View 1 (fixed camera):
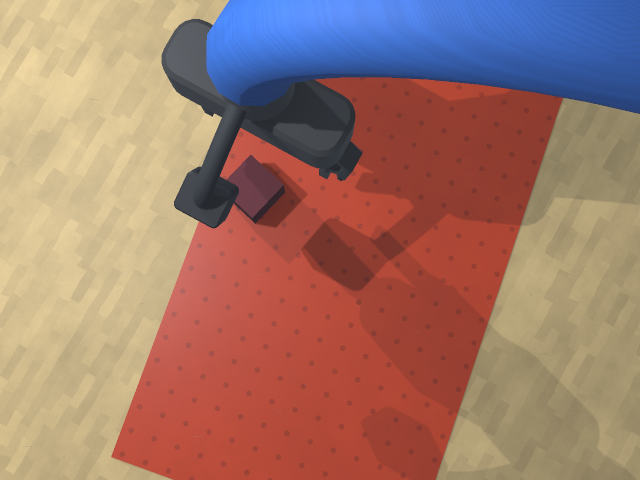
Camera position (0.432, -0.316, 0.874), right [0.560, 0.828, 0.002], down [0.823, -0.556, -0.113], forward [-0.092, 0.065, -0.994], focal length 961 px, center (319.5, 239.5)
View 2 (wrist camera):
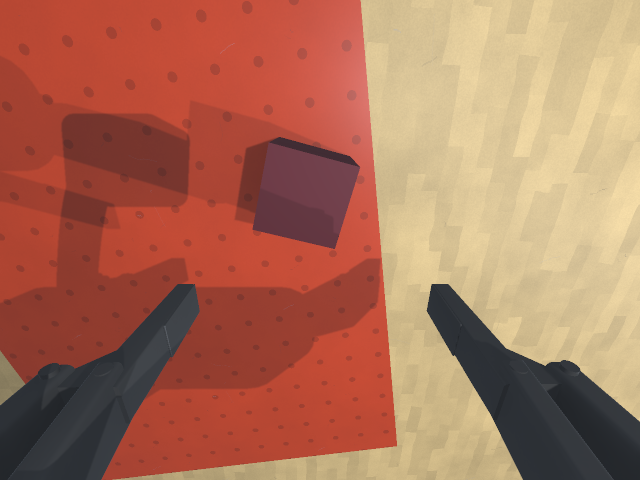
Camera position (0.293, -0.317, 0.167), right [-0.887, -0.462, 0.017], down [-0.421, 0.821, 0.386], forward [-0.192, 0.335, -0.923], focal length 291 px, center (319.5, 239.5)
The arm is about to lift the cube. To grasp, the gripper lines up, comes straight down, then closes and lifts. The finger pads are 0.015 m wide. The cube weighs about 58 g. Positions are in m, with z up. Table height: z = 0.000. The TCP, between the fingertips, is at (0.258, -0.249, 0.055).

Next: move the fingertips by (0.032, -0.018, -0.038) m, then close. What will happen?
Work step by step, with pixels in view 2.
Open fingertips: (177, 209) and (375, 210)
Their height above the table: 0.017 m
Way in: clear.
The fingers overlap it by 0.023 m from their tips.
Width at the pads: 0.043 m
Once gripped, the pads press on it about 10° from head-on.
Weight: about 58 g
Center of mass: (305, 189), 0.013 m horizontally from the middle of where it's gripped
The pads can hold that.
Answer: It's held firmly, and lifts cleanly.
